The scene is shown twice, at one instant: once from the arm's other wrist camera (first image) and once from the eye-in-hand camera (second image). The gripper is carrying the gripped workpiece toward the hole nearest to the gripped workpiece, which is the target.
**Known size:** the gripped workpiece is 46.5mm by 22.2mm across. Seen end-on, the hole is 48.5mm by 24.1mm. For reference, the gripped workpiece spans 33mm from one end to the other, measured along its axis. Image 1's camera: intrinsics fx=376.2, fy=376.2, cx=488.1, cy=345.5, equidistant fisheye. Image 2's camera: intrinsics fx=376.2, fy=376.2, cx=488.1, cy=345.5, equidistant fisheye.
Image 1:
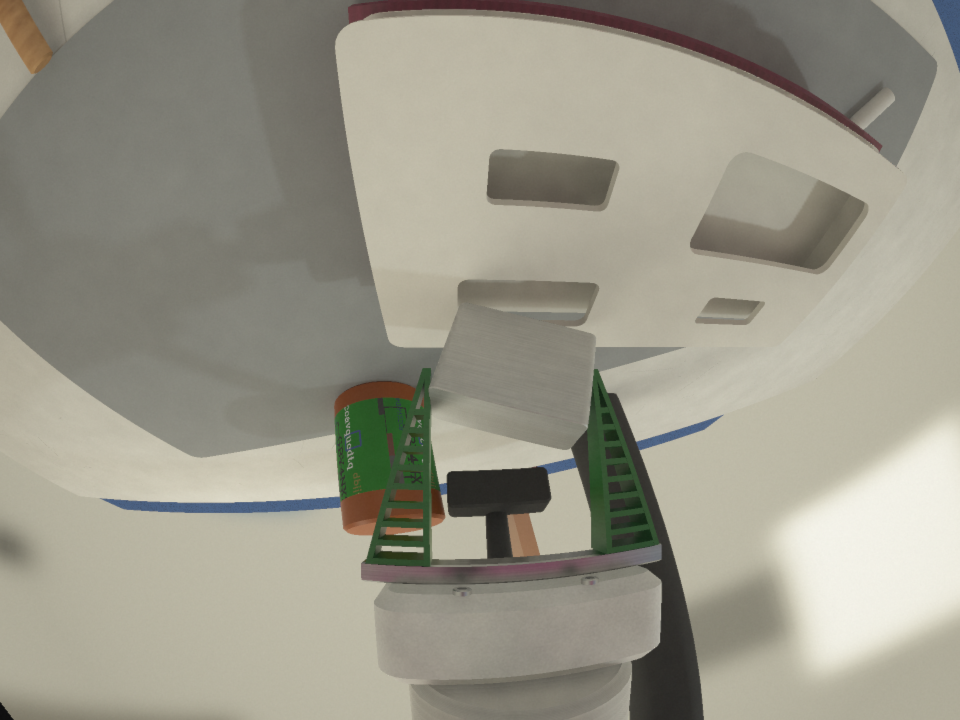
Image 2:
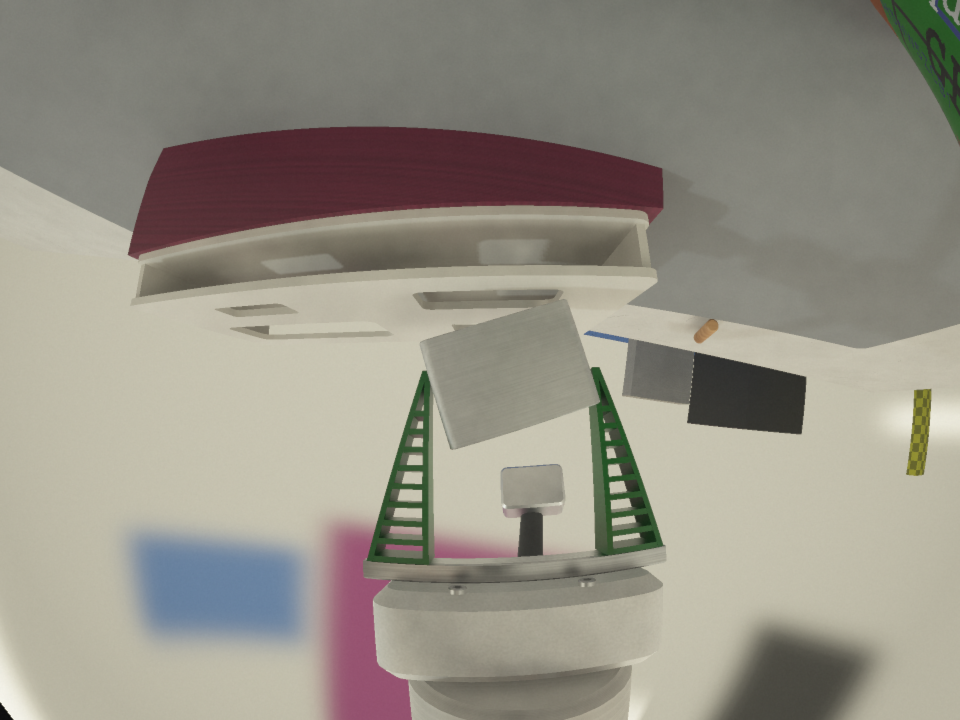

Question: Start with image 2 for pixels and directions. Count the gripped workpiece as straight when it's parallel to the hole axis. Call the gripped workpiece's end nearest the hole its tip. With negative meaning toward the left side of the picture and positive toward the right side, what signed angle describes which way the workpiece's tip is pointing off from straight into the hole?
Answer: -16°
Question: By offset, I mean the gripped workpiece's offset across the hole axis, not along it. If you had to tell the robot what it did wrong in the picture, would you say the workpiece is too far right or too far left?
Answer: I'd say it's too far right.
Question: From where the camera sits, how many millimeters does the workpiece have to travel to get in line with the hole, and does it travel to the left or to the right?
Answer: 1 mm, to the left
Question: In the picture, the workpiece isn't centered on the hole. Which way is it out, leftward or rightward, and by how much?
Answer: Rightward, 1 mm
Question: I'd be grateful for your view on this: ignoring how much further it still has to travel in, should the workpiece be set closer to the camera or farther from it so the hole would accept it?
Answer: farther
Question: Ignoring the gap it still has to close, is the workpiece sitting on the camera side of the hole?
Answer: Yes
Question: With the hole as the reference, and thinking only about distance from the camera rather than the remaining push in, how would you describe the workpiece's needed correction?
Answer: Further from the camera
